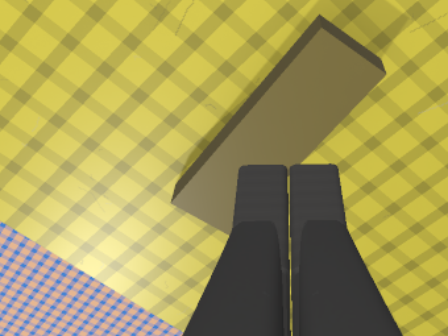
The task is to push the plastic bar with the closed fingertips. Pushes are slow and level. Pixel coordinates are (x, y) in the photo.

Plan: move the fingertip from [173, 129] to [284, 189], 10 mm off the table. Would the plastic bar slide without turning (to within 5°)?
No.
